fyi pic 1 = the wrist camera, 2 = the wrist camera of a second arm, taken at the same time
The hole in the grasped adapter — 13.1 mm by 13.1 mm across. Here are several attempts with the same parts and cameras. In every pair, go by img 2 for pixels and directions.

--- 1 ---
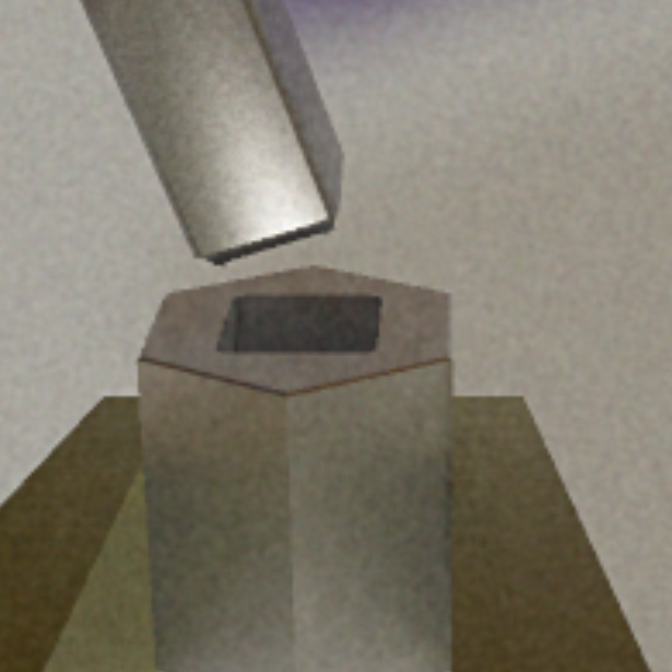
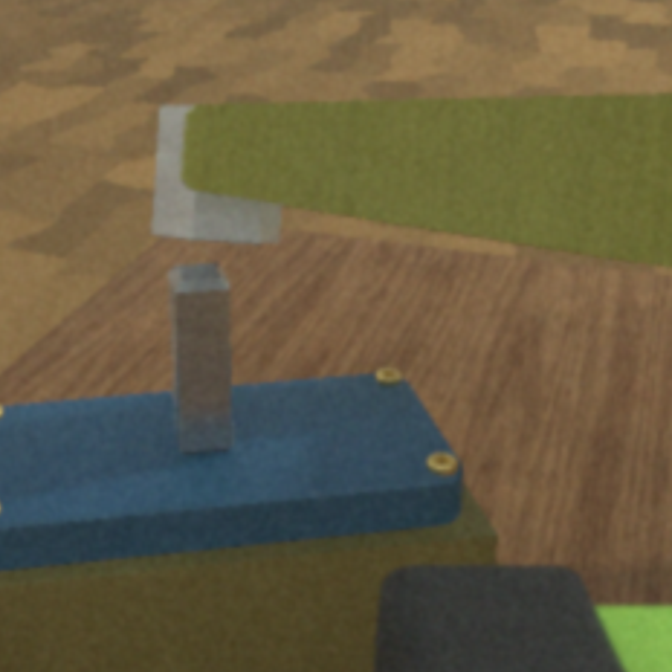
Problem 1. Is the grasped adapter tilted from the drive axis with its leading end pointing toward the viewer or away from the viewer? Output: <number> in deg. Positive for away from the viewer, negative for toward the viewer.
-19
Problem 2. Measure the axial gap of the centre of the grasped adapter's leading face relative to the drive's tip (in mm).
7.5 mm

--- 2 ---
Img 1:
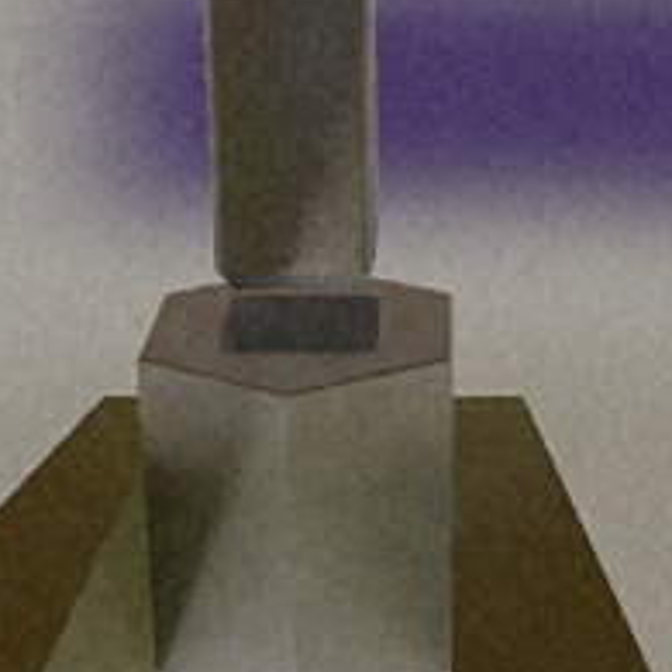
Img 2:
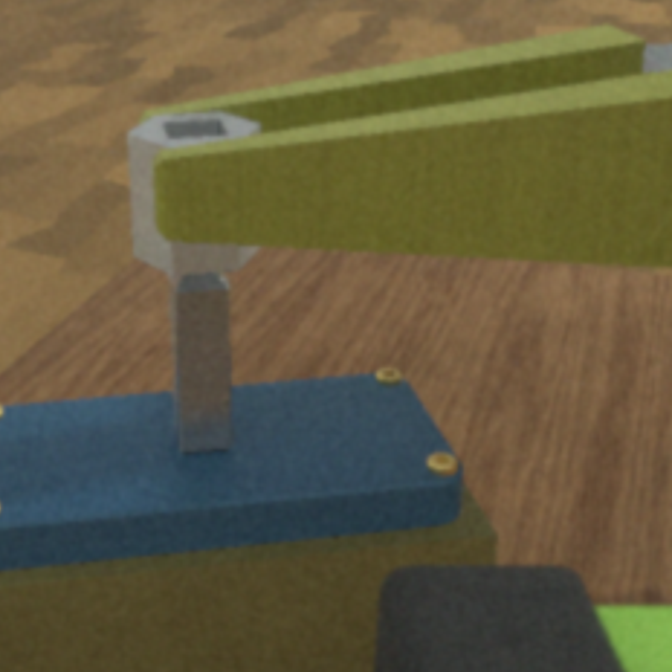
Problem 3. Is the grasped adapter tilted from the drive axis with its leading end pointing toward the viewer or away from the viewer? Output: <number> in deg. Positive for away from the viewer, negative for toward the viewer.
0
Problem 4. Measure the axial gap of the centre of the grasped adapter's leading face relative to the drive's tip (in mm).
4.7 mm
